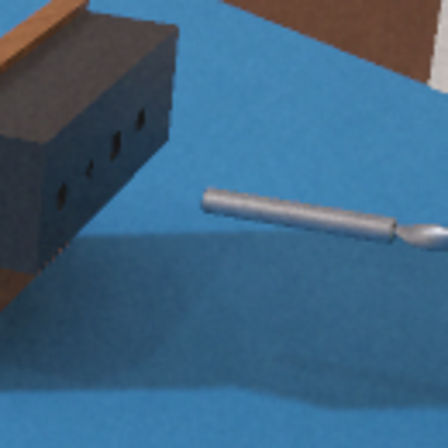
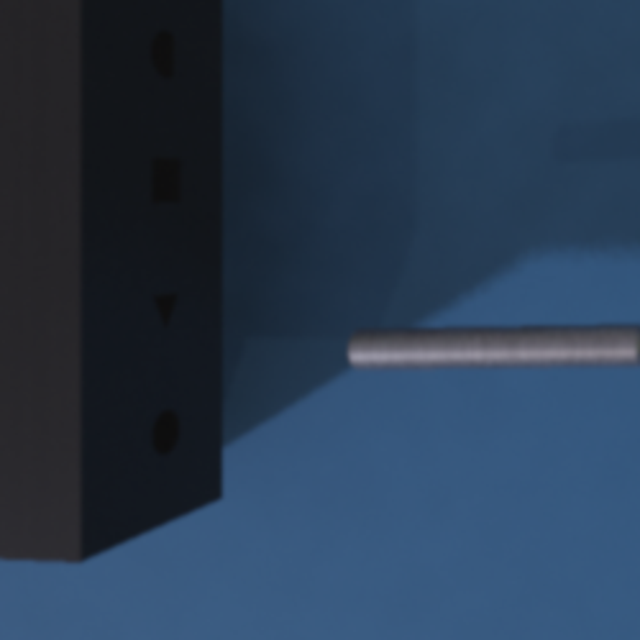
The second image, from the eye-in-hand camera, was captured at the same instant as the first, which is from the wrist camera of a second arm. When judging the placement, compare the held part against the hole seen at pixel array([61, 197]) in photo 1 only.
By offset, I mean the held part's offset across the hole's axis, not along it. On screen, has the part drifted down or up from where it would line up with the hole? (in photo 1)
Up
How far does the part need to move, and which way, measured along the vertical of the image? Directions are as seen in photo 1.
3.8 mm toward the bottom
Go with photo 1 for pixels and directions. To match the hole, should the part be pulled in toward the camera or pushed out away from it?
Pulled in
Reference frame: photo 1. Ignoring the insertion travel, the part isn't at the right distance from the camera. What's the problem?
It's too far from the camera.
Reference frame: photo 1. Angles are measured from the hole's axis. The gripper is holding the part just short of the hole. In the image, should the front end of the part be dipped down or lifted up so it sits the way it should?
up
